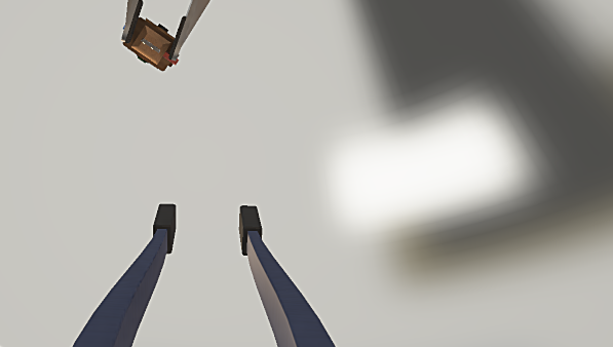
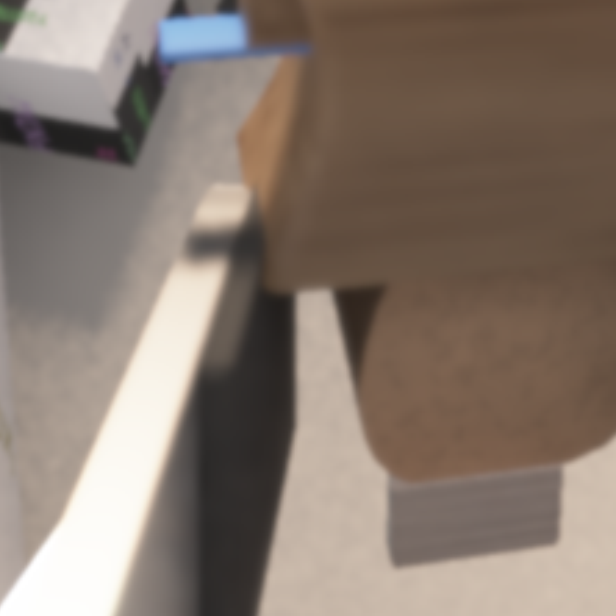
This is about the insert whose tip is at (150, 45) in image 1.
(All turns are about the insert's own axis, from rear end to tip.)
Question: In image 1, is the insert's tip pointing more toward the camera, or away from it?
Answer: toward

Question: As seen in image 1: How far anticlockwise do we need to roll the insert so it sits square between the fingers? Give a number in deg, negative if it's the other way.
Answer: +14

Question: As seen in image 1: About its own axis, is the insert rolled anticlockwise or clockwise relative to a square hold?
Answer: clockwise

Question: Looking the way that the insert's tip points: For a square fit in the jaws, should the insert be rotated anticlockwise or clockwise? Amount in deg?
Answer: clockwise, 14°
